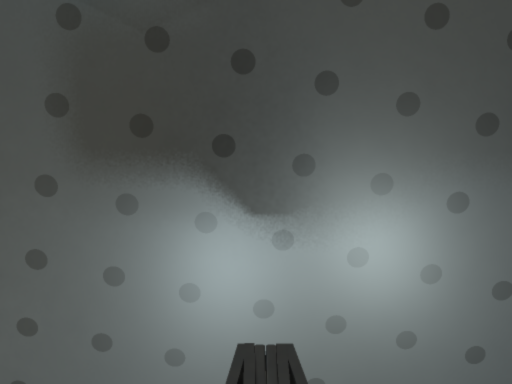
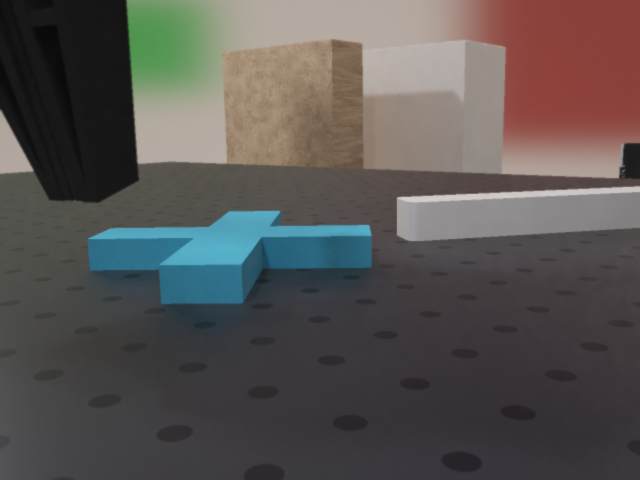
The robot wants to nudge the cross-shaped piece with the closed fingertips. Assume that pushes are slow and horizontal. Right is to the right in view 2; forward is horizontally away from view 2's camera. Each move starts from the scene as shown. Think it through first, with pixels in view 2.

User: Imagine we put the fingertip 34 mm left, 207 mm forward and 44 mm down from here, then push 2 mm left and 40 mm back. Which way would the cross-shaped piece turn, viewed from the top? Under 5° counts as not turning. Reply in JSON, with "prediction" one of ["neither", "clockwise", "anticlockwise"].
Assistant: Center of mass: [234, 246]
Path: [174, 235] to [151, 250]
Looking along the push, its line passes 37 mm right of the center of mass.
Pushing on the right turns it counterclockwise.
Answer: {"prediction": "anticlockwise"}

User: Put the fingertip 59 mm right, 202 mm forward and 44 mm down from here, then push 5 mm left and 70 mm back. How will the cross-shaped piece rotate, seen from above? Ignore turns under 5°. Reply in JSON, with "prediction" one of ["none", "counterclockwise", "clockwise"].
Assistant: Center of mass: [234, 246]
Path: [358, 234] to [357, 264]
Looking along the push, its line passes 55 mm left of the center of mass.
Pushing on the left turns it clockwise.
Answer: {"prediction": "clockwise"}

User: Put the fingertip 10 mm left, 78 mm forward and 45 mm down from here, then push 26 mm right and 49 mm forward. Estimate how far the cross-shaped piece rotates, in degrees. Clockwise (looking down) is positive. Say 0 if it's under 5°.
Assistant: Center of mass: [234, 246]
Path: [161, 309] to [259, 271]
Looking along the push, its line passes 32 mm right of the center of mass.
Pushing on the right turns it counterclockwise.
Answer: -13
